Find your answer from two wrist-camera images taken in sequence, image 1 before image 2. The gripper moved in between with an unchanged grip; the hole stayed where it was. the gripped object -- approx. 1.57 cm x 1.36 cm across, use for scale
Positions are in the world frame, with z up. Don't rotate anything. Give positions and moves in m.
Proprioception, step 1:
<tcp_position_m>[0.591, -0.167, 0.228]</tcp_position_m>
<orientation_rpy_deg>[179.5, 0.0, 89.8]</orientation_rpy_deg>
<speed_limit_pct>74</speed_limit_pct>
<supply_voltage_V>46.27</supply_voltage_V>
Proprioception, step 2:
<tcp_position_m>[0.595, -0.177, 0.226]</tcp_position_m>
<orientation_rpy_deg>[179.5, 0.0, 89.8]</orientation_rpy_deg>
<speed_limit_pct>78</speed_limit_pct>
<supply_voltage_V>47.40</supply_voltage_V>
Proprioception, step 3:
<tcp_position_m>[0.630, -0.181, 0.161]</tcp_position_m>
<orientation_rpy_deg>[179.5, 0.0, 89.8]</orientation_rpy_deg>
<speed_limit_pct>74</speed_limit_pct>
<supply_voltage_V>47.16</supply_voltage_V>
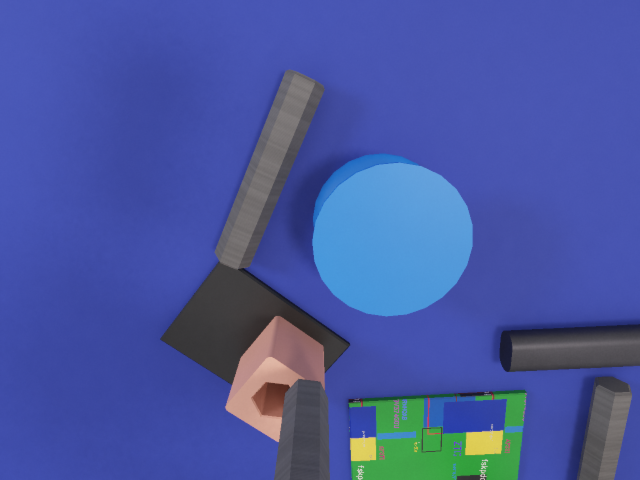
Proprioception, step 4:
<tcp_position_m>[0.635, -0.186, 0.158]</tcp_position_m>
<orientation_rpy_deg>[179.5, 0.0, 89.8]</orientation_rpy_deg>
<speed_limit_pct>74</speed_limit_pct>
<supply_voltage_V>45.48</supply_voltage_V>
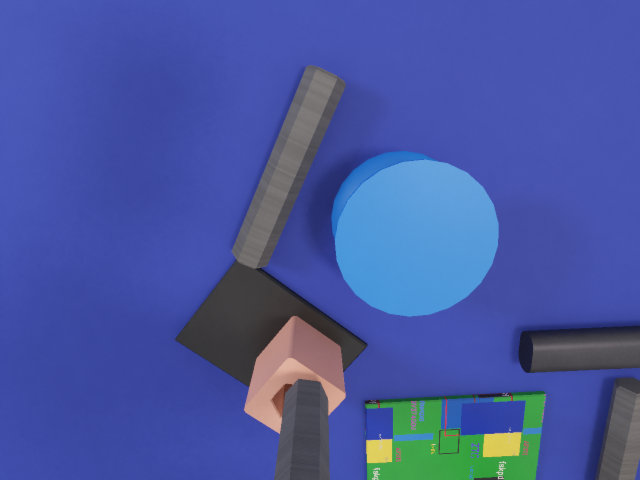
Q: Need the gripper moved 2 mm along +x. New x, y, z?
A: [0.637, -0.186, 0.158]
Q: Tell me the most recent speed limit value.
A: 74%
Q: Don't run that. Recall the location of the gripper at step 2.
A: [0.595, -0.177, 0.226]
